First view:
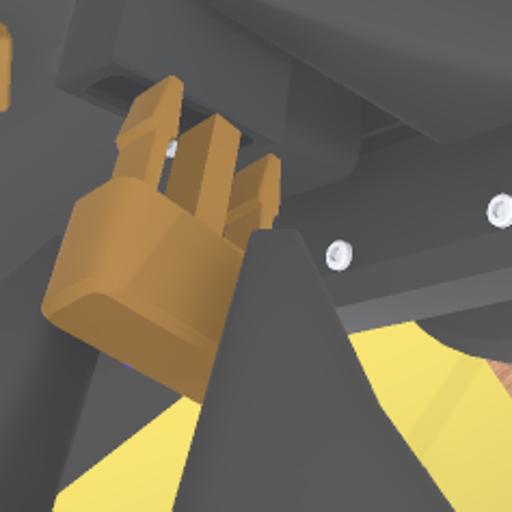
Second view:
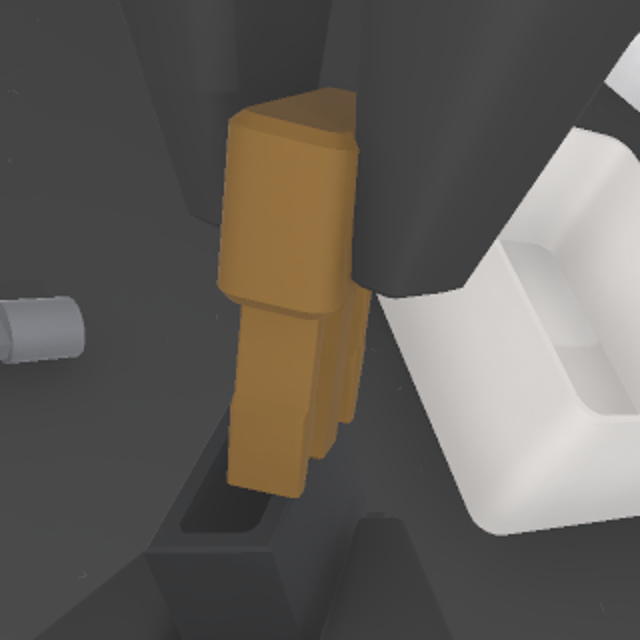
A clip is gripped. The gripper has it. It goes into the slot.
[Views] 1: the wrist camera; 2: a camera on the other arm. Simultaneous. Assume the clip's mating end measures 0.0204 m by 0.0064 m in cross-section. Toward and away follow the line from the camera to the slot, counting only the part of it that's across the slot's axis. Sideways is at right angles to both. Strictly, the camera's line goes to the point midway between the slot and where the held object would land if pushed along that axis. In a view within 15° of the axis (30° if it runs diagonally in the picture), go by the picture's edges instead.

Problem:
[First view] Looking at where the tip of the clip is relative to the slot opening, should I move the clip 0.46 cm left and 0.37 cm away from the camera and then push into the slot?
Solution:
No. Swing the clip's rear end 2° right and 19° away from the camera, pivoting on its leading end. Turn it 2° counterclockwise, as seen from its rear end. Then make that move, and slide it straight in.
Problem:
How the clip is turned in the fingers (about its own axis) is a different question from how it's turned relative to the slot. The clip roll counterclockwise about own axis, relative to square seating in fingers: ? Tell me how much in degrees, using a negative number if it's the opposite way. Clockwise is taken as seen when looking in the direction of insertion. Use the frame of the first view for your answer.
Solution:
32
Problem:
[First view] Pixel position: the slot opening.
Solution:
[173, 117]
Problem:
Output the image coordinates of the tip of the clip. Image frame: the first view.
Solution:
[210, 131]
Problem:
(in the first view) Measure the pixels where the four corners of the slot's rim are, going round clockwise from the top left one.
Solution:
[79, 90], [116, 72], [258, 141], [221, 155]
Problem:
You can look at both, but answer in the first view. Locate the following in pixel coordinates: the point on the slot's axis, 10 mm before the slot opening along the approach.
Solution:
[159, 190]
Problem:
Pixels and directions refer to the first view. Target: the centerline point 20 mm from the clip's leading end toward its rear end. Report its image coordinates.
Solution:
[183, 259]
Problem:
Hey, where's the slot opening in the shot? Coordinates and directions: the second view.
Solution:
[251, 458]
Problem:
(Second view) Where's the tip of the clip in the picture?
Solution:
[296, 446]
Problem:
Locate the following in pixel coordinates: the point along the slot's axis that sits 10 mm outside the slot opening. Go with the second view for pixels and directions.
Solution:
[225, 376]
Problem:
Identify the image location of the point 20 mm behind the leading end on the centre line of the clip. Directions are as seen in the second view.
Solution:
[319, 249]
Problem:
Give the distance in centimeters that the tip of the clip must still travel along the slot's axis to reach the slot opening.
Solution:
0.29 cm
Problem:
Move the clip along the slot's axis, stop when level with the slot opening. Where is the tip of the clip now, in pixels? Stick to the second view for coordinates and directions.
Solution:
[302, 469]
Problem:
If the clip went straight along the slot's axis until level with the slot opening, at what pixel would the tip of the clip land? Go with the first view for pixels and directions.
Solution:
[214, 110]
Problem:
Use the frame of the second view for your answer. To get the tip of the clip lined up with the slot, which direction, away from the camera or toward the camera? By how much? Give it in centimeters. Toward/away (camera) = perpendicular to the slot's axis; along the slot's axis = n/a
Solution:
0.41 cm away
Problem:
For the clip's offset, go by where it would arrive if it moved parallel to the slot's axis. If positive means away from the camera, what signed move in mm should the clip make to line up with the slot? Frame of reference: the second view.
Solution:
+4.1 mm
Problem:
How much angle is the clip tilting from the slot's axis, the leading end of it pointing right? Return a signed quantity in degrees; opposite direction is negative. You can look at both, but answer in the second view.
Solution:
-19
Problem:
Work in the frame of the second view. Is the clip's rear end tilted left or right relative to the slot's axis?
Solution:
right
